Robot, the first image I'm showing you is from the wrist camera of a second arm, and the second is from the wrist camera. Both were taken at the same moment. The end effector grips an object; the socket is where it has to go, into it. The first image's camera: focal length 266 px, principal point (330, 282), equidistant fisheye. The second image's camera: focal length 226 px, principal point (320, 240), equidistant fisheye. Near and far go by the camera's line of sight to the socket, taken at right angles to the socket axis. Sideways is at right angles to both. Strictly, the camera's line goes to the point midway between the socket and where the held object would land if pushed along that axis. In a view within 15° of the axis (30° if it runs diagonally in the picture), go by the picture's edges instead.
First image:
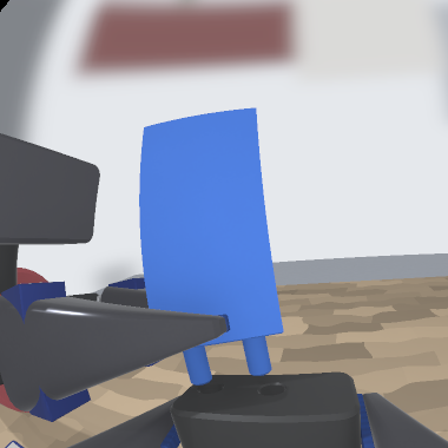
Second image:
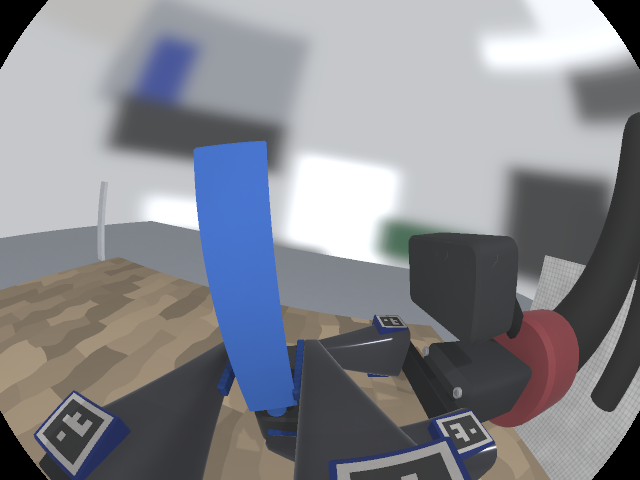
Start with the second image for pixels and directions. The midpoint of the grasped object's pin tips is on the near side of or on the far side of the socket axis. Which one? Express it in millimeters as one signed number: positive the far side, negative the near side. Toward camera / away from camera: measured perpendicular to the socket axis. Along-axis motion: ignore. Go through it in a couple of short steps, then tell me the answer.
The second image: tip at (273, 391), socket at (287, 387)
The first image: tip at (231, 377), socket at (240, 388)
Let g be the gap along the axis, d the offset away from the second image's camera, and s the offset to the right in the second image
s ≈ -5.3 mm
In the second image it looks -1.1 mm out along the axis: 0.72 g + 0.69 d + 0.03 s = -1.1
In the first image it looks -2.0 mm across the axis (right is positive): 0.99 d - 0.14 s = -2.0
Solving: g = 1.3 mm, d = -2.8 mm
So: -2.8
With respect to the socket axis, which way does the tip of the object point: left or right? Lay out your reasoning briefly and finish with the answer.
Tip at (273, 391)
50 mm back along its center line: (246, 262)
If it were straight, that would be at (255, 258)
The difference has a component of 8.2 px left
At about 3.6 px/mm, that's 8.2 / 3.6 = 2.3 mm
Its tail end leans asin(2.3 / 50) = 3° that way, so its tip points right
So: right
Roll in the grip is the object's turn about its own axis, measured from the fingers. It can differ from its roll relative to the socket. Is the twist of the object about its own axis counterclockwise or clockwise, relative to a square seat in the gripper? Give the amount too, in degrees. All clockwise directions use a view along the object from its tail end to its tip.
14 degrees counterclockwise
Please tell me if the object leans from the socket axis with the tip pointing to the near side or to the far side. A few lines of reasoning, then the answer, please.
If it were straight, the object would be seen about 46° from end-on
It's seen about 41° from end-on
Its tail end leans 46 - 41 = 5° to the near side, so its tip points to the far side
So: far side
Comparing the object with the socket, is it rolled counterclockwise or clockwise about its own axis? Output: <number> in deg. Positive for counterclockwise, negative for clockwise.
14
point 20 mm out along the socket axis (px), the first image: (229, 317)
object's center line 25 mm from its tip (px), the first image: (213, 292)
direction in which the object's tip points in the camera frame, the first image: [0.15, 0.99, 0.04]
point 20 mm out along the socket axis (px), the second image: (281, 346)
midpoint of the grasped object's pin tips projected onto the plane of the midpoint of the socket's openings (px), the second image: (274, 393)
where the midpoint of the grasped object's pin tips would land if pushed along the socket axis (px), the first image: (231, 381)
